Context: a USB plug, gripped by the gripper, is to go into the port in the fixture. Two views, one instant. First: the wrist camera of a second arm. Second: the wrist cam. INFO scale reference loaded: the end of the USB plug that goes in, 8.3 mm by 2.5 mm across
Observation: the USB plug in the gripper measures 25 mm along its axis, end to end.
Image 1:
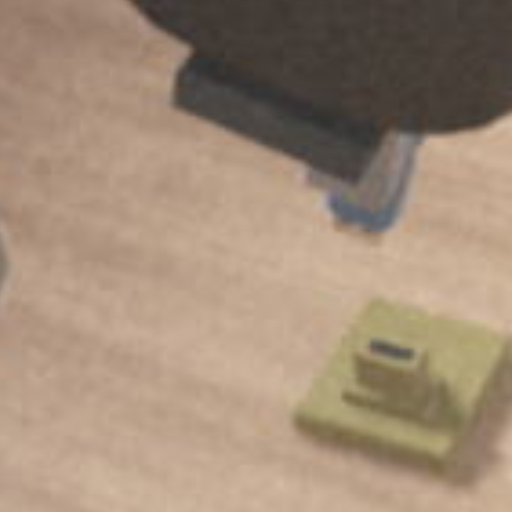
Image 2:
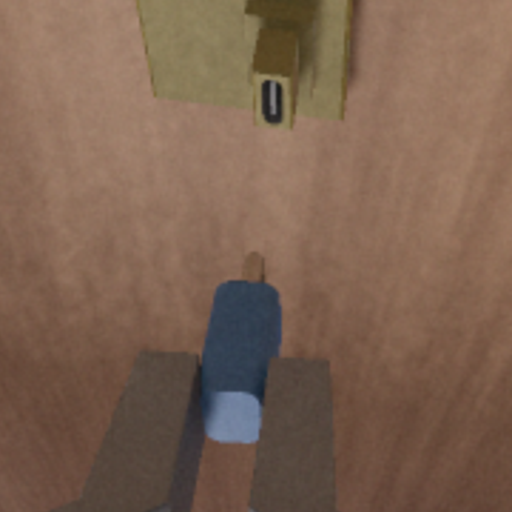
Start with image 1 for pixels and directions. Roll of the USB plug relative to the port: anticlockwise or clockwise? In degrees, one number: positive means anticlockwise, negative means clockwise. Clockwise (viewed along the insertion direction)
3

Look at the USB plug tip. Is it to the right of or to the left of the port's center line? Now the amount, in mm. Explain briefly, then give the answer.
Tip at (356, 234), port at (390, 350)
Gap along the axis ≈ 26.8 mm
Pushed straight in, it lands at (371, 350)
Its miss has a component of 19.3 px to the left
Scale that way ≈ 5.99 px/mm
Offset = 19.3 / 5.99 = 3.2 mm
Answer: 3.2 mm left

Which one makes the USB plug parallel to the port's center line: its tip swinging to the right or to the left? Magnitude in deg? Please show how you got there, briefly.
Tip at (356, 234)
10 mm back along its center line: (367, 194)
If it were straight, that would be at (351, 186)
The difference has a component of 15.0 px to the right
At about 6.66 px/mm, that's 15.0 / 6.66 = 2.3 mm
Its back end leans asin(2.3 / 10) = 13° that way, so its tip points to the left
Answer: 13° right
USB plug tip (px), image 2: (256, 274)
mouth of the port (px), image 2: (272, 102)
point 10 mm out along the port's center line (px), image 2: (263, 158)
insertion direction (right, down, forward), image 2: [0.07, -0.90, 0.43]
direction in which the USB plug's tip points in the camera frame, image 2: [0.01, -0.75, 0.66]
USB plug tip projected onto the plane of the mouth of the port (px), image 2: (280, 118)
